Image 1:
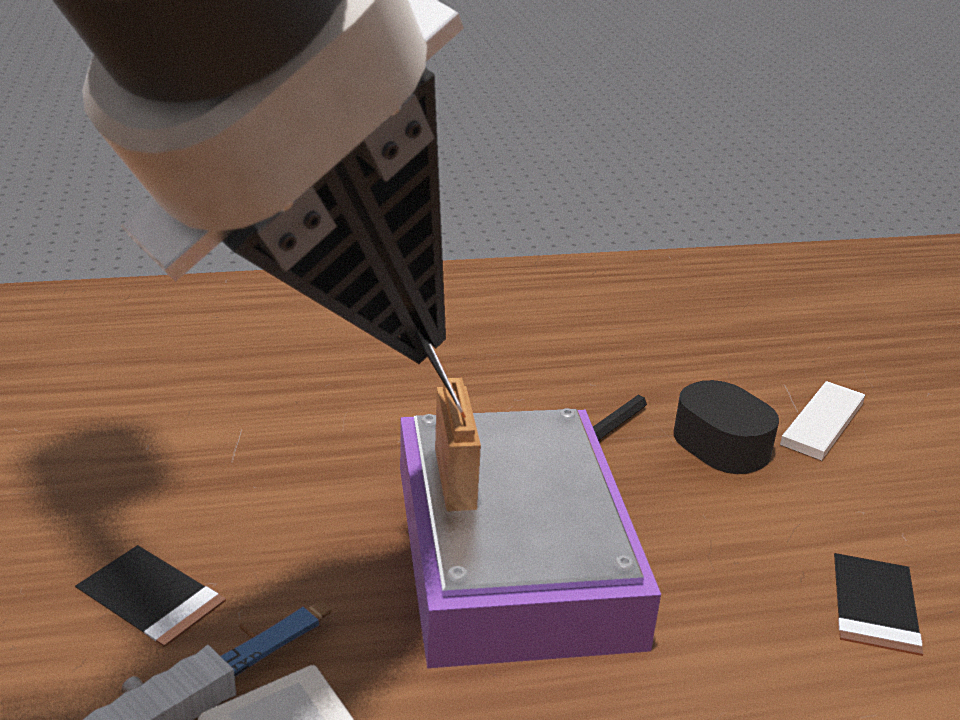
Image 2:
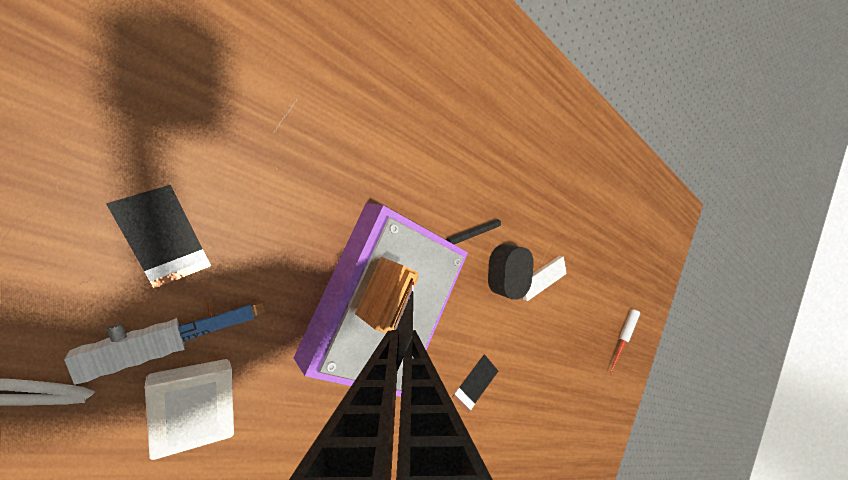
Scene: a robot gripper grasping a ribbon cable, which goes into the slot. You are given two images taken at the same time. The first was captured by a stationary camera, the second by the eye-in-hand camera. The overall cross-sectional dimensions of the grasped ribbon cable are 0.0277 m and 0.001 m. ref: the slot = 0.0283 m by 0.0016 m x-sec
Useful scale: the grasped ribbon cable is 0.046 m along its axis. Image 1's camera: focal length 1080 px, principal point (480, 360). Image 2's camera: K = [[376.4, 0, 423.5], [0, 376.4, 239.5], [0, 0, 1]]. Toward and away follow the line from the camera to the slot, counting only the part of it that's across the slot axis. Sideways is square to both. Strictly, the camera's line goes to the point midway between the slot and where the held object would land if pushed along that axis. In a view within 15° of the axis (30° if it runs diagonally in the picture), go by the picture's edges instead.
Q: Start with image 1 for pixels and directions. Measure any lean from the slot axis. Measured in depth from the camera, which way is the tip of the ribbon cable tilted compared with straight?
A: Away from the camera

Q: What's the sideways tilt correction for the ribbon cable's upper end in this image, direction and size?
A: Right, 16.9°

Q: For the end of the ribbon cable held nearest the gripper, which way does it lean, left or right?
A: left

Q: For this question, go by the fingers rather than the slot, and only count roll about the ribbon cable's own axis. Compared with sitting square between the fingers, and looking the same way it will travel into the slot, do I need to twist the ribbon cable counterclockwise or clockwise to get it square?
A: counterclockwise

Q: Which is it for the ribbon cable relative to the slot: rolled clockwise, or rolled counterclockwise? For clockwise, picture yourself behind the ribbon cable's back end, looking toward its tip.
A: Counterclockwise

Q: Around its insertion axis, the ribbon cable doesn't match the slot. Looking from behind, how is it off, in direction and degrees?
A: Counter-clockwise by 11.4°

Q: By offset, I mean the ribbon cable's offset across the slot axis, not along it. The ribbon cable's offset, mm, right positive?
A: -3.2 mm

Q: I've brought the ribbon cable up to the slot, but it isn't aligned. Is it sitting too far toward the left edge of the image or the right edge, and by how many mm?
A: The left edge, 3.2 mm
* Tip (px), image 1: (450, 386)
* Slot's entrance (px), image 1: (458, 403)
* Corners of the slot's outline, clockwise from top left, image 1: (451, 381), (455, 381), (466, 426), (461, 426)
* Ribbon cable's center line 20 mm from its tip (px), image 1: (433, 358)
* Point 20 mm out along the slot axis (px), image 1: (460, 354)
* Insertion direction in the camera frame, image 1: [-0.05, 0.86, 0.51]
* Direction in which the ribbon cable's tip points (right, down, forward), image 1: [0.25, 0.49, 0.84]
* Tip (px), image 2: (403, 303)
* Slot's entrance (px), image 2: (401, 302)
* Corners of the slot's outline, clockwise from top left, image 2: (411, 278), (413, 279), (392, 327), (389, 327)
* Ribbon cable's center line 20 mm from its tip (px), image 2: (402, 325)
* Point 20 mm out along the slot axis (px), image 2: (421, 314)
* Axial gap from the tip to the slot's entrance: 6.7 mm
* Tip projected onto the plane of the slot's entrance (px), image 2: (397, 300)
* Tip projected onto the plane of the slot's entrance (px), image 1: (449, 402)
